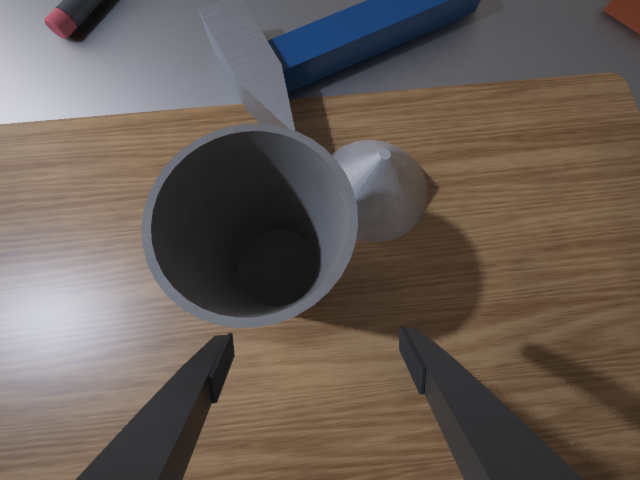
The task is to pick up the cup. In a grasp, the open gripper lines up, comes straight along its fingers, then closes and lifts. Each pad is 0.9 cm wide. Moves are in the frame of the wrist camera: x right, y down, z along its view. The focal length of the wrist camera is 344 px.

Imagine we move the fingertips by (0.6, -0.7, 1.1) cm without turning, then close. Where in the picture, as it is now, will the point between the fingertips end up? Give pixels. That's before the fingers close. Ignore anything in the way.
(334, 313)

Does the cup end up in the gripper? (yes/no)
no
